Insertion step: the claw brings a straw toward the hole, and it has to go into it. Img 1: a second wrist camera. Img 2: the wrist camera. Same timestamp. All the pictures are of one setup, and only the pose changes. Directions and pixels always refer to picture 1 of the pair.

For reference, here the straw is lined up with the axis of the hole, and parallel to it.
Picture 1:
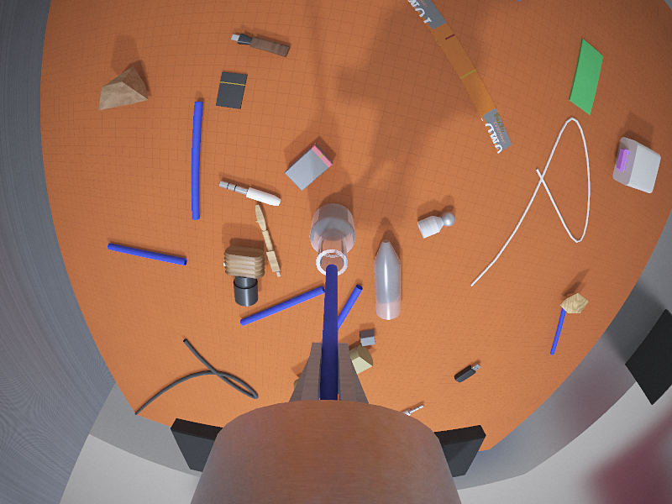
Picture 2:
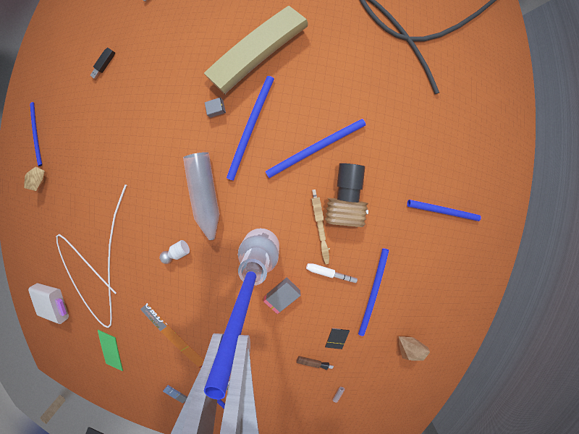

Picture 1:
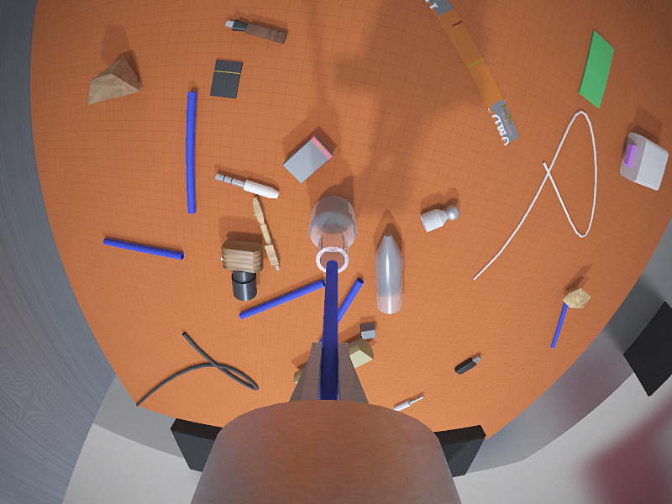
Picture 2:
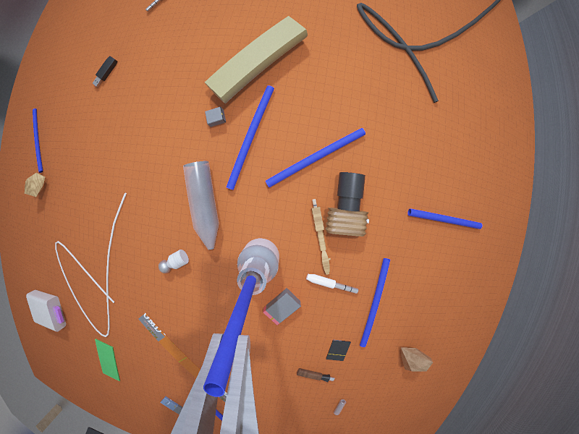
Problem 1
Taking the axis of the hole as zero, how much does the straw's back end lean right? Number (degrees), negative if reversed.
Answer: 0
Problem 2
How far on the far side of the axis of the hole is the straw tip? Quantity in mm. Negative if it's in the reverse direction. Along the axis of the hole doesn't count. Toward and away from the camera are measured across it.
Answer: 2.1
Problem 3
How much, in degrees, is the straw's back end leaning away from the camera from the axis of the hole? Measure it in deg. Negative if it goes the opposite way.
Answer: -1
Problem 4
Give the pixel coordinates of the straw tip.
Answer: [332, 264]
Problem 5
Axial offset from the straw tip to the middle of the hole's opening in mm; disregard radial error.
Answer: 2.5 mm

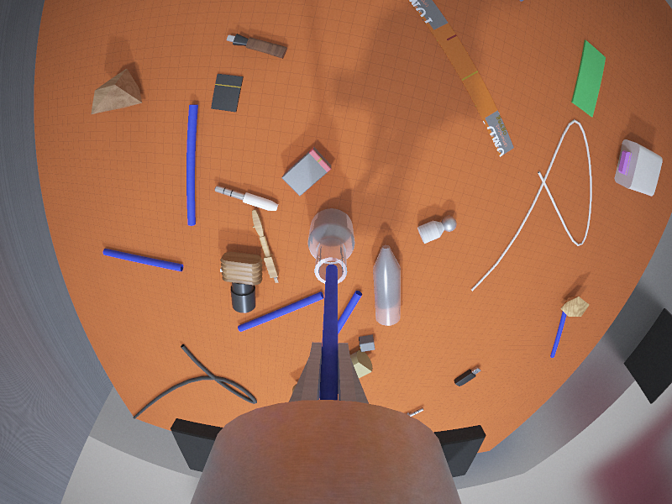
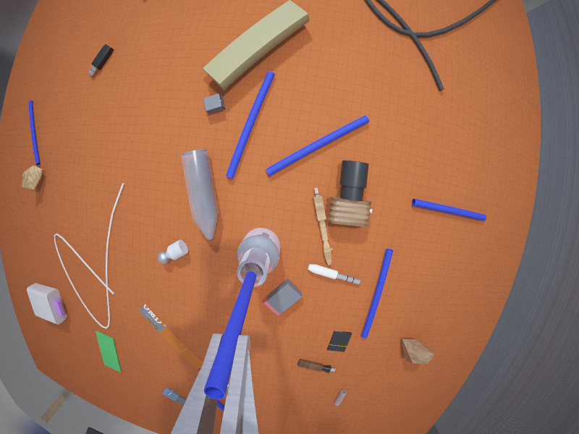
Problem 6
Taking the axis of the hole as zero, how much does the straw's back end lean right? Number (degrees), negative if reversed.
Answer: 0
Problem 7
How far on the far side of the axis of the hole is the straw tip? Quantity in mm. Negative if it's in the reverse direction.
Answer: -2.3
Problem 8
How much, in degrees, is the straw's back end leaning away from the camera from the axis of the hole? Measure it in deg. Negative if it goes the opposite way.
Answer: 0
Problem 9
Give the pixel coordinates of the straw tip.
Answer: [331, 269]
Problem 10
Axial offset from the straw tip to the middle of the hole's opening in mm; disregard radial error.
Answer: 0.2 mm

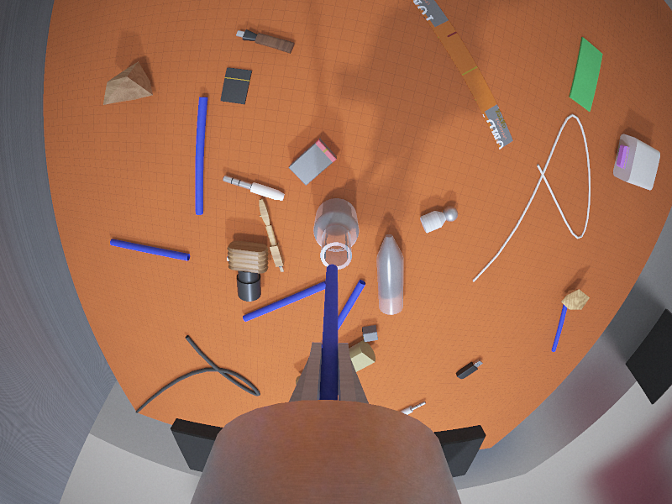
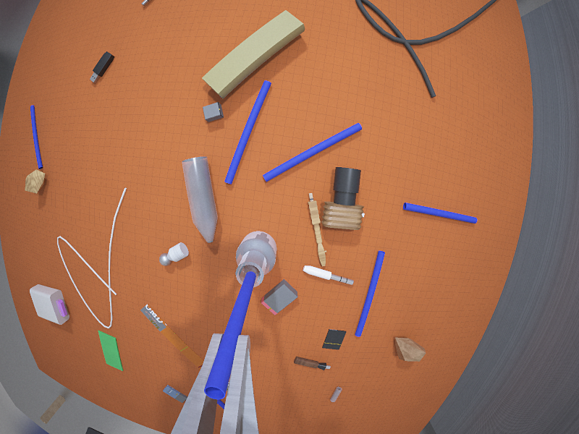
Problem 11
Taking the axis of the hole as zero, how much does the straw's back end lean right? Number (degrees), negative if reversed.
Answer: 0
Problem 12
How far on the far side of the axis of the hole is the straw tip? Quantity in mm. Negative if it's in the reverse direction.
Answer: 3.9
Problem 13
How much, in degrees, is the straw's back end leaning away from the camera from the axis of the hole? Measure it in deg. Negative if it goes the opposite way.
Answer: 0
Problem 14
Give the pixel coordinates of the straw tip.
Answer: [332, 269]
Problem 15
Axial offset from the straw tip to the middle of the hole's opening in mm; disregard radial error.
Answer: 11.7 mm
